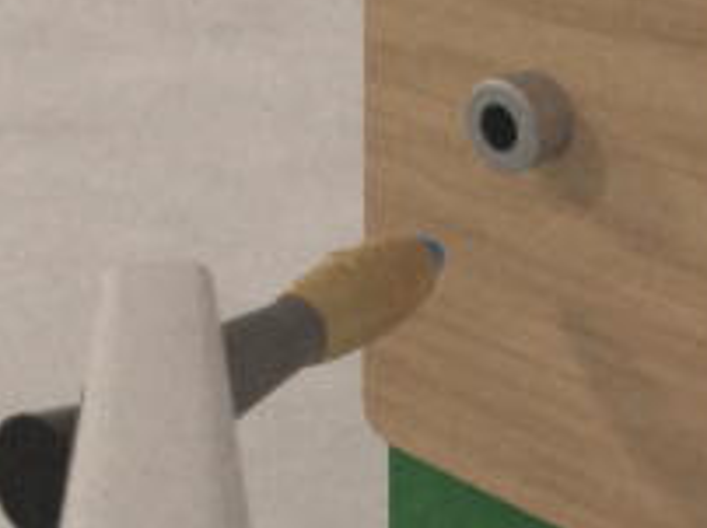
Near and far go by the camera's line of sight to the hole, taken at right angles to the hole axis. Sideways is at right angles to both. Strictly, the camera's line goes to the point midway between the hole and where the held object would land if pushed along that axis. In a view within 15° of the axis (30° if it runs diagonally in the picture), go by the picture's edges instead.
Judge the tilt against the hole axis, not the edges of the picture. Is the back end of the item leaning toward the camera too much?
Yes

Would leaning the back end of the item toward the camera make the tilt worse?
Yes

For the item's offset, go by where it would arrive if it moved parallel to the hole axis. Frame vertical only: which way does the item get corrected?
Toward the top

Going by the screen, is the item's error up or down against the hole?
The error is down on the screen.

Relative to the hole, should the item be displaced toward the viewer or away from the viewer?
Toward the viewer

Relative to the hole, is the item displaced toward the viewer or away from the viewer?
Away from the viewer

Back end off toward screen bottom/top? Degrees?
Toward screen bottom, 4.1°

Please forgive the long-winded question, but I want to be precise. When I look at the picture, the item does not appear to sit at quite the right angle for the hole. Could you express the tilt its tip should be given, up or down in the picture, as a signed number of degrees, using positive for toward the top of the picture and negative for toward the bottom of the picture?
-4.1°
